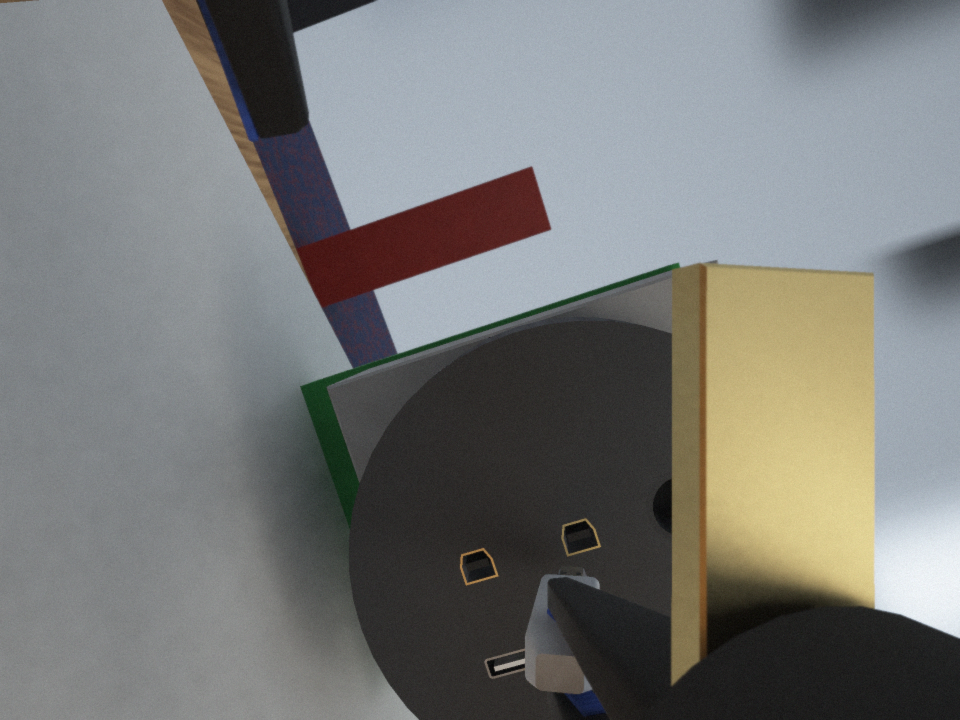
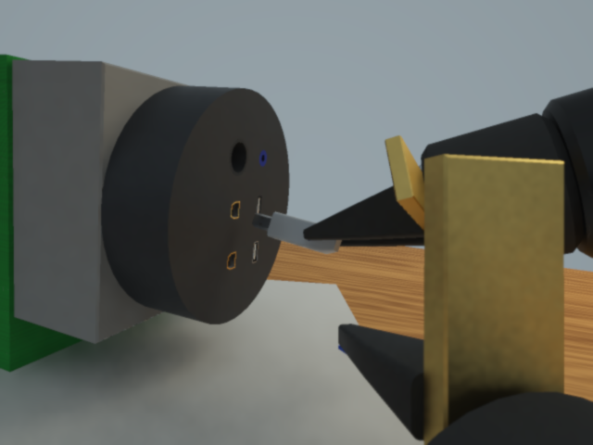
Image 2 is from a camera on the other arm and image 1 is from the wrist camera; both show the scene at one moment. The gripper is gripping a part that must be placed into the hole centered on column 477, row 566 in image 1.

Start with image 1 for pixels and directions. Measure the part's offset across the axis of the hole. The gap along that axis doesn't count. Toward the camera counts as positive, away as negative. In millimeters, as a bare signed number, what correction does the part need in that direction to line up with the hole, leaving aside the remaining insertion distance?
-1.7
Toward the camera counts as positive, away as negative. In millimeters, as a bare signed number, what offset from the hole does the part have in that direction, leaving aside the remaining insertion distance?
1.7
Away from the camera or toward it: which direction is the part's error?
Toward the camera.
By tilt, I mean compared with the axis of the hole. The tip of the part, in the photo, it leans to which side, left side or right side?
right
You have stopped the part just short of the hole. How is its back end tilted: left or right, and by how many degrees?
Left, 6.4°
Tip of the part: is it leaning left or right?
Right.
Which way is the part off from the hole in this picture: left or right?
right
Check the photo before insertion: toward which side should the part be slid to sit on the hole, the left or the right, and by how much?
The left, 25.2 mm
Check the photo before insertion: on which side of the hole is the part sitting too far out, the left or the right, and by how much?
The right, 25.2 mm
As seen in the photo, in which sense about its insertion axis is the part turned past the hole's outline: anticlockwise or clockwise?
clockwise
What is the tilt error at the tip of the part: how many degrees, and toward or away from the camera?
5.7° away from the camera
